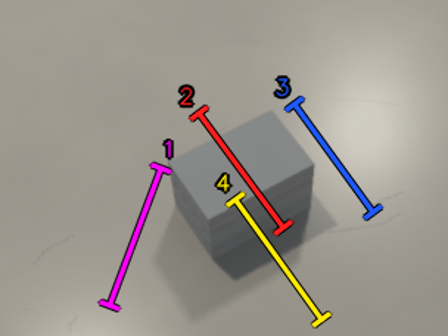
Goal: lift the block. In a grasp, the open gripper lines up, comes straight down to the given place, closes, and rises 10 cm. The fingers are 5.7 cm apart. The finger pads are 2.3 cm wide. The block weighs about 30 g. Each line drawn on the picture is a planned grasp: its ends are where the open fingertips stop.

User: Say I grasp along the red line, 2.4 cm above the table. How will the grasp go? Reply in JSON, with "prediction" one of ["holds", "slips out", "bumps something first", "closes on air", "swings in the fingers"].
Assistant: {"prediction": "holds"}
